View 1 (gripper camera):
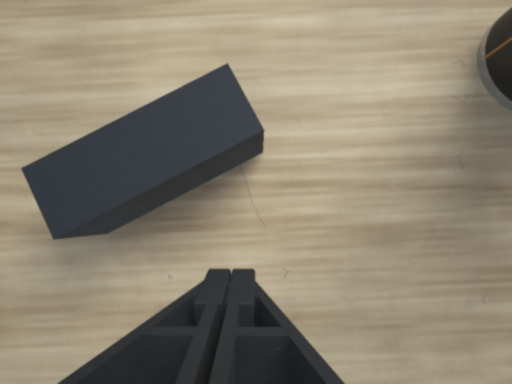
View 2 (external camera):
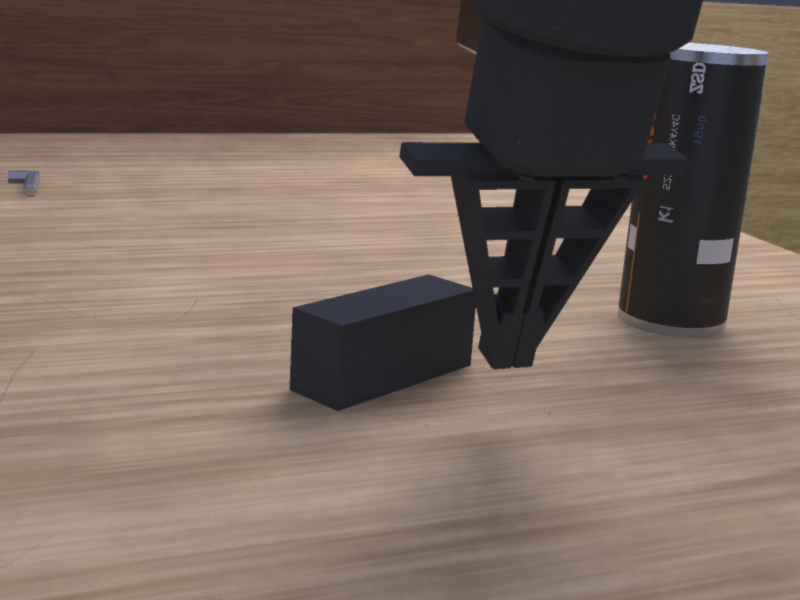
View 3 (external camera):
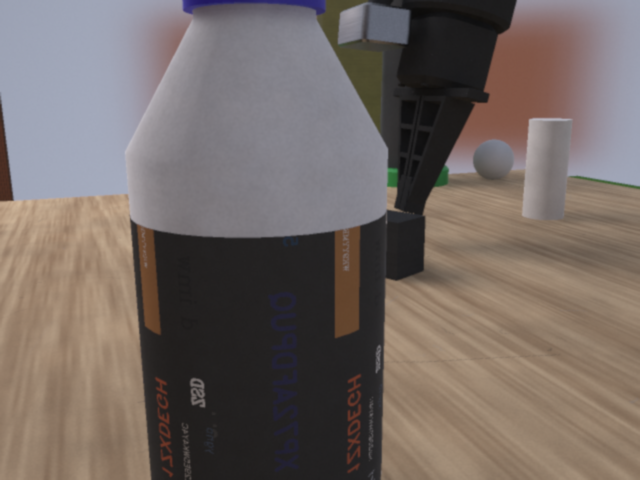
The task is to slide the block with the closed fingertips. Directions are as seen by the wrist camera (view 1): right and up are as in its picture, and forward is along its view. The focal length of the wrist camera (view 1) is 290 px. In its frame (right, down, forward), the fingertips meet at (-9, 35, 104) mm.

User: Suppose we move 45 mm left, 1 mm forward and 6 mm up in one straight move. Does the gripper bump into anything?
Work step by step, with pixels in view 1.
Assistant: Path of the gripper's tip: (231, 288) to (109, 271)
Height above the table: 25 mm to 25 mm
Nothing is in the way.
Answer: No

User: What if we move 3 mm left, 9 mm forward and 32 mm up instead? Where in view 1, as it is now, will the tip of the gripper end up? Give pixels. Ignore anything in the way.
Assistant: (227, 199)

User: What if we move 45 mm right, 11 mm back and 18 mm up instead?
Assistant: (367, 244)

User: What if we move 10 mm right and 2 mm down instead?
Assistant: (260, 295)

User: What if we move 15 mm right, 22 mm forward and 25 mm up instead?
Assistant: (269, 214)
